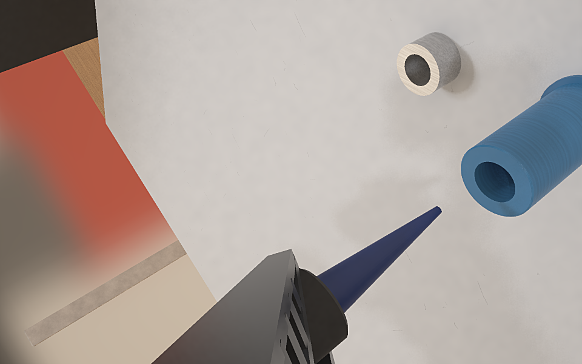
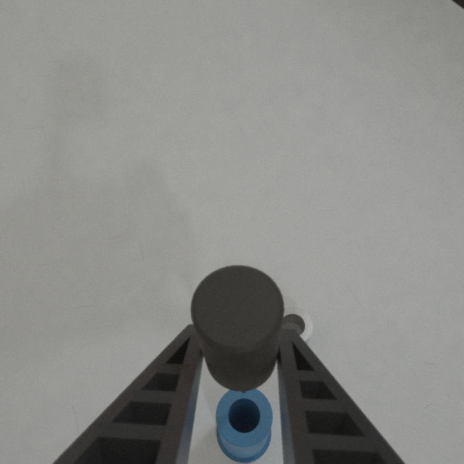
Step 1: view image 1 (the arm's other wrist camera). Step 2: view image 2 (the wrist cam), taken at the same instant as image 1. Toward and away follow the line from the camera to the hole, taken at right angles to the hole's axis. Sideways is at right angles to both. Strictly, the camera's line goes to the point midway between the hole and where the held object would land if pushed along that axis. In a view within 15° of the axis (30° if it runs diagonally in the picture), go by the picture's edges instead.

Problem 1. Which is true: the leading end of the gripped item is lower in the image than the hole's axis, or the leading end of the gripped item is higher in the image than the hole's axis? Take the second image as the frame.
Higher
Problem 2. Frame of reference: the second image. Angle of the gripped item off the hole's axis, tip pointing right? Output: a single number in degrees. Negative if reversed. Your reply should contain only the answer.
+1
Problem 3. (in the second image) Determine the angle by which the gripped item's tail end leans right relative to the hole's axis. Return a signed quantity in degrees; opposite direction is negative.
-1
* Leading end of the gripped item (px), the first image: [438, 209]
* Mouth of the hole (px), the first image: [494, 182]
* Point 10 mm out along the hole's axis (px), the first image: [472, 199]
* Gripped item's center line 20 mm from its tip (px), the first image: [389, 248]
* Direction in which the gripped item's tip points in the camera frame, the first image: [0.77, -0.49, 0.41]
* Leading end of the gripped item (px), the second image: [243, 389]
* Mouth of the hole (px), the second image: [244, 415]
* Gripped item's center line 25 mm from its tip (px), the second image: [242, 372]
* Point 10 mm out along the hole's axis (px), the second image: [244, 410]
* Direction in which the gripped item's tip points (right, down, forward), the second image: [0.04, 0.54, 0.84]
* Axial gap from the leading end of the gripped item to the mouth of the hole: 17 mm
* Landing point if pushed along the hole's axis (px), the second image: [243, 399]
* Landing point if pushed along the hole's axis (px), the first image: [476, 181]
